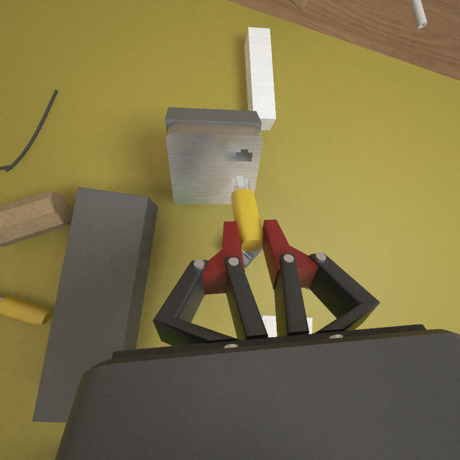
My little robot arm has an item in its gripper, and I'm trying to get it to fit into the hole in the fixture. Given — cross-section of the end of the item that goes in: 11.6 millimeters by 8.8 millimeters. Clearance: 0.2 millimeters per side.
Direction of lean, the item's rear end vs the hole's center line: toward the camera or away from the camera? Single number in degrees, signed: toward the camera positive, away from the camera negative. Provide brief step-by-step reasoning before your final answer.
Tip at (239, 181)
50 mm back along its center line: (250, 238)
If it were straight, that would be at (250, 233)
The difference has a component of 5.2 px away from the camera
At about 1.22 px/mm, that's 5.2 / 1.22 = 4.3 mm
Its rear end leans asin(4.3 / 50) = 5° that way, so its tip points toward the camera
Answer: -5
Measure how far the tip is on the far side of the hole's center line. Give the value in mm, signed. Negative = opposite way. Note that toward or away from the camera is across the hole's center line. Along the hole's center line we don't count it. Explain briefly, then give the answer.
Tip at (239, 181), hole at (243, 156)
Gap along the axis ≈ 15.6 mm
Pushed straight in, it lands at (236, 169)
Its miss has a component of 10.6 px away from the camera
Scale that way ≈ 1.23 px/mm
Offset = 10.6 / 1.23 = 8.6 mm
Answer: +8.6
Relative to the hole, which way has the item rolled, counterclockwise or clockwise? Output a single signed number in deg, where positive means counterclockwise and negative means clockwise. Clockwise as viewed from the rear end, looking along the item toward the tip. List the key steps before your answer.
Across its tip, its midline runs from (231, 182) to (247, 181)
Matched to the hole, that would run from (231, 181) to (247, 181)
So it's rolled about 2° counterclockwise
Answer: +2
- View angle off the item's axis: 40 deg
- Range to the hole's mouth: 17.7 cm
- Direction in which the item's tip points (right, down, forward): [-0.11, -0.76, 0.64]
